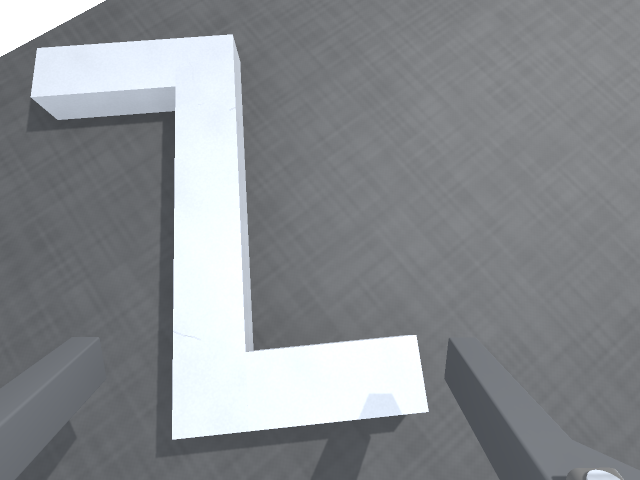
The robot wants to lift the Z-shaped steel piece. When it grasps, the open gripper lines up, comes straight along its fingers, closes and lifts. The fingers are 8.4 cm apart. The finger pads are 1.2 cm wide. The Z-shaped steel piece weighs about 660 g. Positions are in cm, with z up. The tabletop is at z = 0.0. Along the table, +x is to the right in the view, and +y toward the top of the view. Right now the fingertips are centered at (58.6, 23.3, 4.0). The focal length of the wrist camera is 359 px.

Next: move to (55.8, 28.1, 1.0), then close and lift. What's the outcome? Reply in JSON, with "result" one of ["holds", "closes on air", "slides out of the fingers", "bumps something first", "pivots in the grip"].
{"result": "holds"}

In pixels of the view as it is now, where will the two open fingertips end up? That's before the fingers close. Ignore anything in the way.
(93, 213) and (328, 214)

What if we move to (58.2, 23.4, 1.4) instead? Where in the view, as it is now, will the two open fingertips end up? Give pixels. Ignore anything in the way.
(138, 350) and (405, 350)

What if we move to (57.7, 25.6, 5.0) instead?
(57, 259) and (415, 260)
